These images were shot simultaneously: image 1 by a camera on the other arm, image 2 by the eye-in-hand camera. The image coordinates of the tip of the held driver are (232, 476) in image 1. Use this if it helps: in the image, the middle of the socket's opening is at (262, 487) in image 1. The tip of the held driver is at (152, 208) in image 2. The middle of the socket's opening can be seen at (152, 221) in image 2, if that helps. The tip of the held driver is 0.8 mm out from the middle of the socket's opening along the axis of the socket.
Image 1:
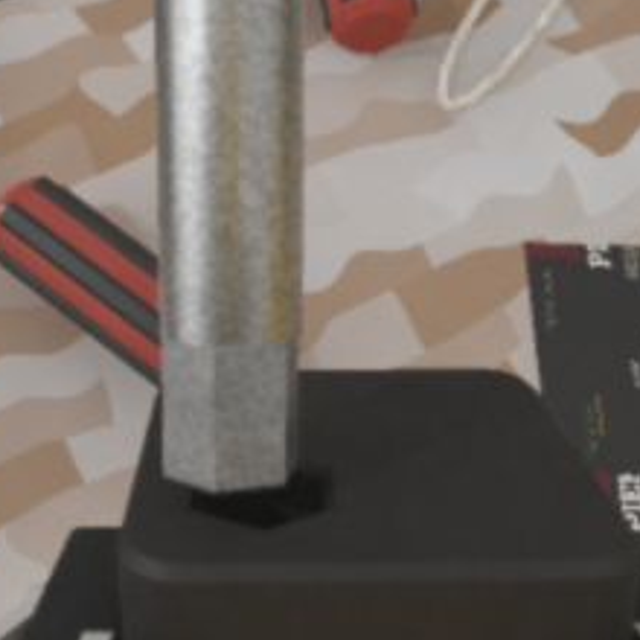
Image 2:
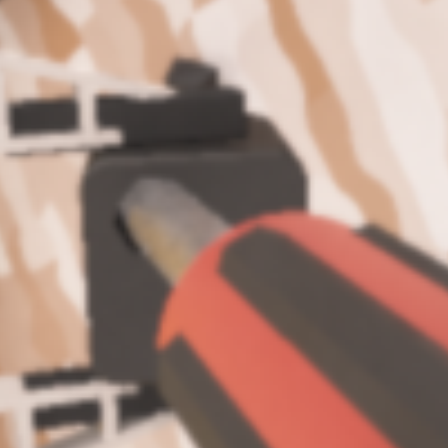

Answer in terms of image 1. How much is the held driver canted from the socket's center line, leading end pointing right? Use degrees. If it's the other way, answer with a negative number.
-1
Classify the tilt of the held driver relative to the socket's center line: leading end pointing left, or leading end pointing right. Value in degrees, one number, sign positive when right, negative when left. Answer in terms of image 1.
-1
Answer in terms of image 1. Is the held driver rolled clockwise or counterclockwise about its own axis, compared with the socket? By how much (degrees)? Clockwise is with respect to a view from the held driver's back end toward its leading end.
clockwise, 12 degrees
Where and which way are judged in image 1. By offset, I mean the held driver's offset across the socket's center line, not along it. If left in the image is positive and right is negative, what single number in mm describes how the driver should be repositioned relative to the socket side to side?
-2 mm
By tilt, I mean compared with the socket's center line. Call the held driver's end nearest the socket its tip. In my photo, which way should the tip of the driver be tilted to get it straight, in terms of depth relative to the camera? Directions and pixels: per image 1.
Away from the camera
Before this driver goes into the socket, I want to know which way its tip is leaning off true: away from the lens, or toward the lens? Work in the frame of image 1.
Toward the lens
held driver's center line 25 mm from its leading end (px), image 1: (230, 103)
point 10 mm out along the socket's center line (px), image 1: (261, 351)
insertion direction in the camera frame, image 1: [0.01, 0.95, 0.32]
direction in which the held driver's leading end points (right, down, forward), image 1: [0.00, 0.99, 0.16]
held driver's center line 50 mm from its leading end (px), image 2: (234, 287)
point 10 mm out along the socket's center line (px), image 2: (153, 235)
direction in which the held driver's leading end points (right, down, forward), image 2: [-0.34, -0.15, 0.93]
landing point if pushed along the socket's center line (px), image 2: (152, 207)
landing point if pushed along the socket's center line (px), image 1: (232, 487)
